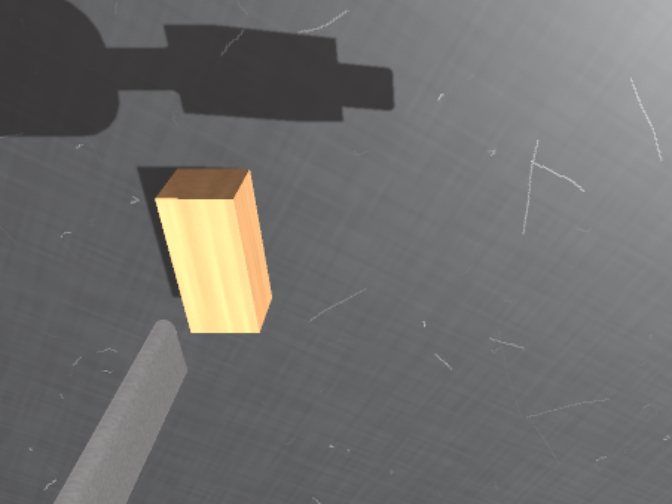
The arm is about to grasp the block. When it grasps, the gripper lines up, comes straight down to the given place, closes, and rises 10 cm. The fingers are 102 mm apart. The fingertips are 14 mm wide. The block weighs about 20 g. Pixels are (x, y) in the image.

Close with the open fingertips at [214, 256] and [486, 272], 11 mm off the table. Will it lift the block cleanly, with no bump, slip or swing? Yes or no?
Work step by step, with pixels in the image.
Way in: a finger hits the block at [199, 257].
Answer: No
